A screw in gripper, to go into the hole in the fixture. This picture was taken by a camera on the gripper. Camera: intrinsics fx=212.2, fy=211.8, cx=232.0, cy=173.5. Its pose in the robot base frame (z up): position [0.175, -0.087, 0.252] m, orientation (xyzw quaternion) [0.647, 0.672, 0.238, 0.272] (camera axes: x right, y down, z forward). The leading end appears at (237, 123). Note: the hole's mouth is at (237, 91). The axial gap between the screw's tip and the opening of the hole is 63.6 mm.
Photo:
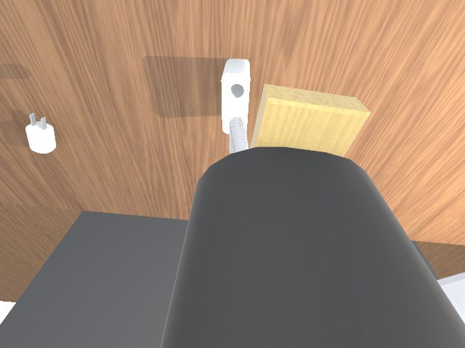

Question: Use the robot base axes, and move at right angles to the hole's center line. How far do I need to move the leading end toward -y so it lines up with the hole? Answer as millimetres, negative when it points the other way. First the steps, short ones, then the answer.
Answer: Move to the right ≈ -2.8 mm, along [0.06, 1.00, 0.00]
Move further from the camera ≈ 1.0 mm, along [1.00, -0.06, 0.00]
y: -2.8 × 1.0 + 1.0 × -0.06 = -2.9 mm
So: 2.9
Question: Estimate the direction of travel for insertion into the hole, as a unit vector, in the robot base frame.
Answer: [0.00, 0.00, -1.00]
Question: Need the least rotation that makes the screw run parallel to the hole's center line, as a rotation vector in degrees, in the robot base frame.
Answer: [4, -1, 0]
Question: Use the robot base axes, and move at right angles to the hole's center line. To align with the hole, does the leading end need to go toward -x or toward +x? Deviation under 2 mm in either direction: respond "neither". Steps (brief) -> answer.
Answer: Move to the right ≈ -2.8 mm, along [0.06, 1.00, 0.00]
Move further from the camera ≈ 1.0 mm, along [1.00, -0.06, 0.00]
x: -2.8 × 0.06 + 1.0 × 1.0 = 0.8 mm
So: neither
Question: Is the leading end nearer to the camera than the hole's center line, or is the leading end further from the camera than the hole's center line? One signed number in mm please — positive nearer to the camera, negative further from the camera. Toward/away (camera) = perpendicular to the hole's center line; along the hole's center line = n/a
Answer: 1.0
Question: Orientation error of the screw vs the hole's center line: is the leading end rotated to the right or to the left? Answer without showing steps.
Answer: Left
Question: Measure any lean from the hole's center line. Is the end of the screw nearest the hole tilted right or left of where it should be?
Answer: left
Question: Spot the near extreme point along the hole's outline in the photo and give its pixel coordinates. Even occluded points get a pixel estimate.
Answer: (237, 83)
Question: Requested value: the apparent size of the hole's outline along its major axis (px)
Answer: 14 px
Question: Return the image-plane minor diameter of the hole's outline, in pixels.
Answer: 14 px
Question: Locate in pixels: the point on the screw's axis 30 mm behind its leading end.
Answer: (238, 147)
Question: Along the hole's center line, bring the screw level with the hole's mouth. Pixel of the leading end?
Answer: (240, 90)
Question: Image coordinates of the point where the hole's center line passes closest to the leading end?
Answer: (233, 123)
